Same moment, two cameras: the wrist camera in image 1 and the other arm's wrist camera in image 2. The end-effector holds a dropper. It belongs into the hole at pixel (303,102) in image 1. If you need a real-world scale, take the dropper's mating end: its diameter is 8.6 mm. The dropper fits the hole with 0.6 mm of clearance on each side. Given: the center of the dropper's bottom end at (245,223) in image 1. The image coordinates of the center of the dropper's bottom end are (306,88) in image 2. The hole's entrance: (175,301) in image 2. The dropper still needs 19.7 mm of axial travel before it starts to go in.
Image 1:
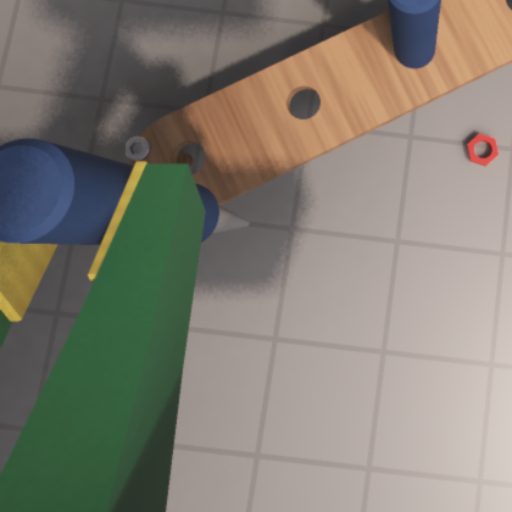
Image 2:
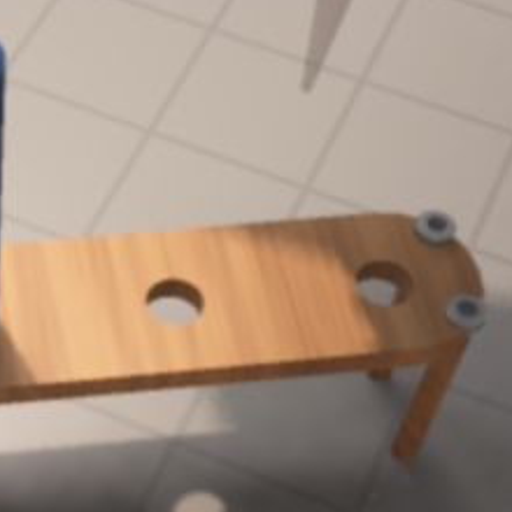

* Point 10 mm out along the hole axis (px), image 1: (297,96)
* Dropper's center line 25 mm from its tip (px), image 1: (214,218)
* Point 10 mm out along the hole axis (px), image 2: (182,261)
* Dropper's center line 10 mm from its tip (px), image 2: (319,43)
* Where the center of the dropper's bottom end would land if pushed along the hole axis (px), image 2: (284,173)
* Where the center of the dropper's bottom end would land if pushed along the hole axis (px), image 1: (262,222)

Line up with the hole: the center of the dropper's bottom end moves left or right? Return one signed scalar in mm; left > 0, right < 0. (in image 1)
-10

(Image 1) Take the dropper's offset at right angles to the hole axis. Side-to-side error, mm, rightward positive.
-10 mm

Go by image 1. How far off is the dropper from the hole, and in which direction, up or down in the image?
34 mm down

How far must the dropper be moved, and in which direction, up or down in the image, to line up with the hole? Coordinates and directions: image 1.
34 mm up

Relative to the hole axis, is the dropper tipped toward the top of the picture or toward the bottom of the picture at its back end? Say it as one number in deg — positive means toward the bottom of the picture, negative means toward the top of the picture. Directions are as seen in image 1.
-3

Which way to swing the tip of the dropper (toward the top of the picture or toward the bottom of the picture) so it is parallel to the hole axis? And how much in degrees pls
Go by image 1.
3° up

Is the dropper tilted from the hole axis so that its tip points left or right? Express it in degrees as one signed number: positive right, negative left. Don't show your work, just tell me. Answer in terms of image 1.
+2

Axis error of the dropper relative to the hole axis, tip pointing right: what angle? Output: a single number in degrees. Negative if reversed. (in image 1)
+2
